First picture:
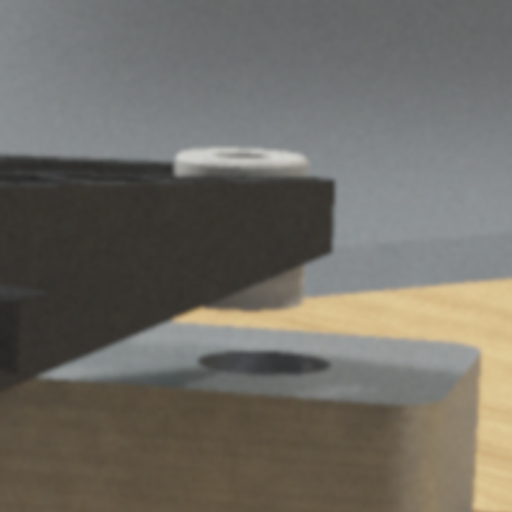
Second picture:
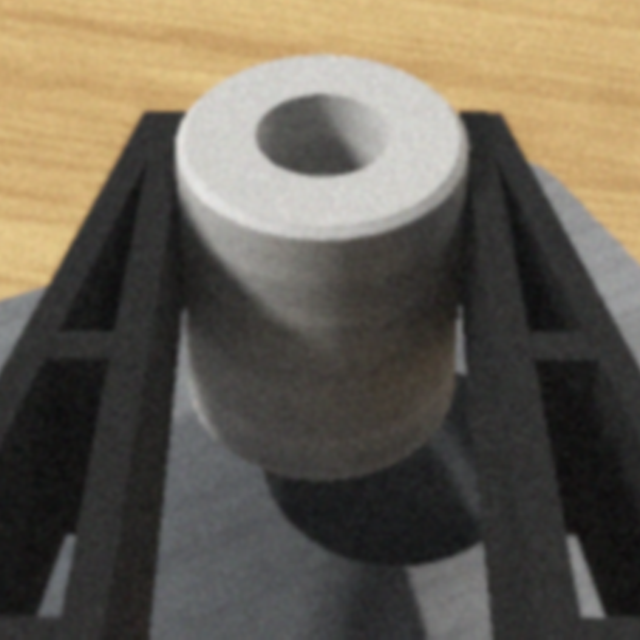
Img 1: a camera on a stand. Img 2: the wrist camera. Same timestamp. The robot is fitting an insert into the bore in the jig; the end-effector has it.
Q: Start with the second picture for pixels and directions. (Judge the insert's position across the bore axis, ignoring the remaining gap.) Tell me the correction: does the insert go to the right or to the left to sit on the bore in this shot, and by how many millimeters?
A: To the right, 5.7 millimeters
